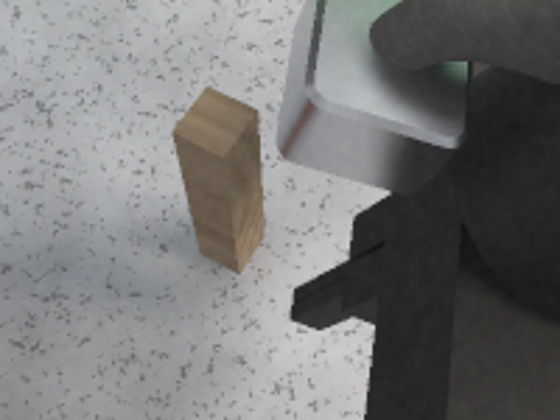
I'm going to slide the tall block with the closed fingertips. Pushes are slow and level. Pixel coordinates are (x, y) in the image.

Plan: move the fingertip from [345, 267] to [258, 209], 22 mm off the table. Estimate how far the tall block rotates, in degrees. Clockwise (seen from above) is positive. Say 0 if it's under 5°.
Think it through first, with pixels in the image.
In the image, it goes mostly left.
The center of mass is at [225, 191]. Projected to the push's height, it's at [229, 221].
The push's line passes above the center of mass.
Pushing left, above the center of mass, turns it counterclockwise.
Answer: -25
